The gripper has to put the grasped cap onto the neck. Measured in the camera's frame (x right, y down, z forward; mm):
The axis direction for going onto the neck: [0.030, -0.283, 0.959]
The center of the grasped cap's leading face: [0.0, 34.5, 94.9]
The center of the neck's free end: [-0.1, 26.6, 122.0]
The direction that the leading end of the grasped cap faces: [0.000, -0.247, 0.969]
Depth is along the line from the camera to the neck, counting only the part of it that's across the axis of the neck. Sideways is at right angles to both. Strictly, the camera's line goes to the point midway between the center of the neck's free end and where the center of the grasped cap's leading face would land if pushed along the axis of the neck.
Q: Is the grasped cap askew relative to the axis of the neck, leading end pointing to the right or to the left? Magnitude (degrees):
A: Left, 2°

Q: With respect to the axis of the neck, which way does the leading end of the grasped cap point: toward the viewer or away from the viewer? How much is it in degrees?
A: Away, 2°

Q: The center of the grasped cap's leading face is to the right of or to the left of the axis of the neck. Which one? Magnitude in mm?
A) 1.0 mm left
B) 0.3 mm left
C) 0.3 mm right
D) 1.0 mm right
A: D
